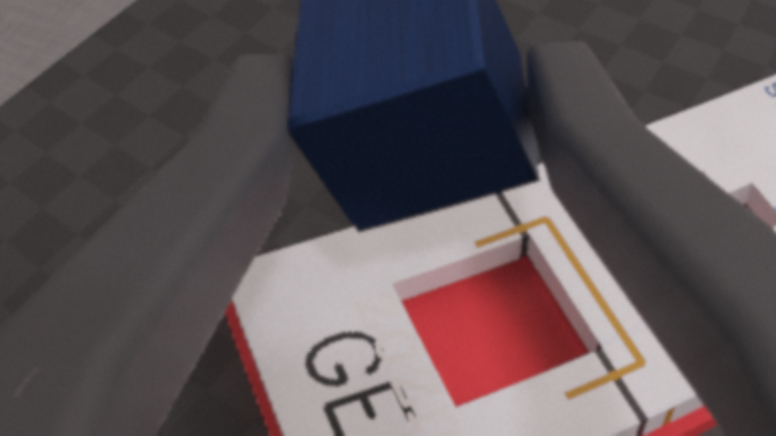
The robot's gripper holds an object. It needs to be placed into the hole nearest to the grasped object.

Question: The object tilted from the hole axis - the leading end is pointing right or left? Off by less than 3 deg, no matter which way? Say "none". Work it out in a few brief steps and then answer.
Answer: Leading end at (445, 144)
20 mm back along its center line: (395, 55)
If it were straight, that would be at (446, 50)
The difference has a component of 50.9 px left
At about 6.97 px/mm, that's 50.9 / 6.97 = 7.3 mm
Its top leans asin(7.3 / 20) = 21° that way, so its leading end points right
Answer: right

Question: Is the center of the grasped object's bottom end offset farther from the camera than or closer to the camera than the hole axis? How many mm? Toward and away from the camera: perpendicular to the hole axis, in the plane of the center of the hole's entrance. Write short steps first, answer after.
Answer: Leading end at (445, 144), hole at (495, 316)
Gap along the axis ≈ 45.2 mm
Pushed straight in, it lands at (445, 301)
Its miss has a component of 13.6 px farther from the camera
Scale that way ≈ 4.4 px/mm
Offset = 13.6 / 4.4 = 3.1 mm
Answer: 3.1 mm farther

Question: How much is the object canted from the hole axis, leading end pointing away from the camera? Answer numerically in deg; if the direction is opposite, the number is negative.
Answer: -1

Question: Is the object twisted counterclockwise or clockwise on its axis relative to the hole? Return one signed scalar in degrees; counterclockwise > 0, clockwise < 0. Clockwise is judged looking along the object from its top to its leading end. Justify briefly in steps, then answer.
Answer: Across its leading end, its midline runs from (367, 166) to (526, 119)
Matched to the hole, that would run from (372, 187) to (517, 100)
So it's rolled about 21° clockwise
Answer: -21
